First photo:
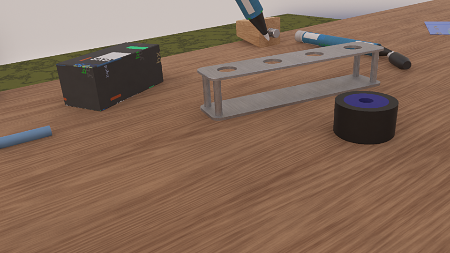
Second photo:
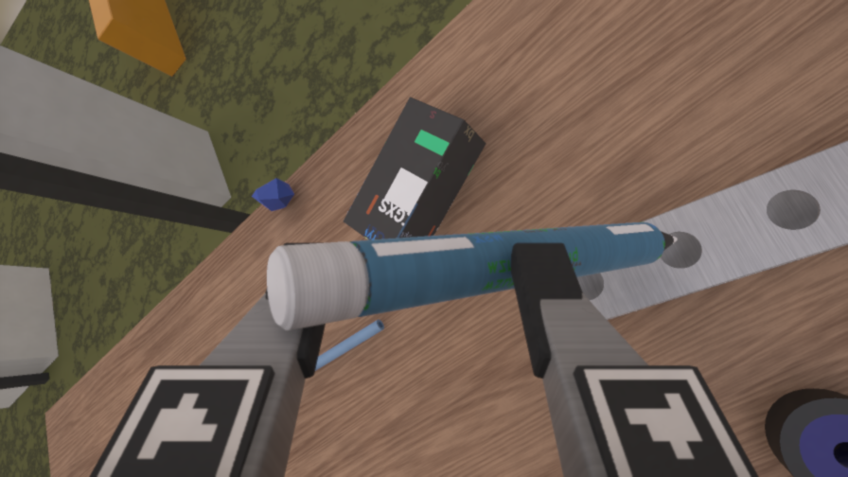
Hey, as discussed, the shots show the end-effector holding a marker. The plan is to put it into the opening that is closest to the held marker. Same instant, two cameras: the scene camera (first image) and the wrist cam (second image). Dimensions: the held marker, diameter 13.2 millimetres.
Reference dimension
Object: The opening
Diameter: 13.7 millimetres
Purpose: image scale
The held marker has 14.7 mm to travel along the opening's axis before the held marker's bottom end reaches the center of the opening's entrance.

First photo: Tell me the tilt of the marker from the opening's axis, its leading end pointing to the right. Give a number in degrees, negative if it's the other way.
25.5
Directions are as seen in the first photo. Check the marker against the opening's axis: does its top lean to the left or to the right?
left
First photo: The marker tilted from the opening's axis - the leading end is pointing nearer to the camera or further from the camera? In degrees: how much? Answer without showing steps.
15.8° further
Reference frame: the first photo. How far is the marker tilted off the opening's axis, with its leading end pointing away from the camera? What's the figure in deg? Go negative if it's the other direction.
15.8
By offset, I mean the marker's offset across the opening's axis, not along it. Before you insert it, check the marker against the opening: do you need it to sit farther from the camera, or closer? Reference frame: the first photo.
Closer
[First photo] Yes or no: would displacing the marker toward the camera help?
Yes
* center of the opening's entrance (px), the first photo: (272, 61)
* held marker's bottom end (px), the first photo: (268, 39)
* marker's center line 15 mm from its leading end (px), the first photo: (258, 22)
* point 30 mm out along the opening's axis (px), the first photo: (272, 17)
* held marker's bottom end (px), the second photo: (675, 239)
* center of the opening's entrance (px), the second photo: (679, 249)
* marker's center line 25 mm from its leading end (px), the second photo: (636, 244)
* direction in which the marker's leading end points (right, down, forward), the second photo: [0.82, -0.06, 0.56]
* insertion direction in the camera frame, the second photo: [0.47, 0.16, 0.87]
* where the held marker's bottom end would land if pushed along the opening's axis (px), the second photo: (672, 245)
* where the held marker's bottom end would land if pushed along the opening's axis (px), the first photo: (269, 60)
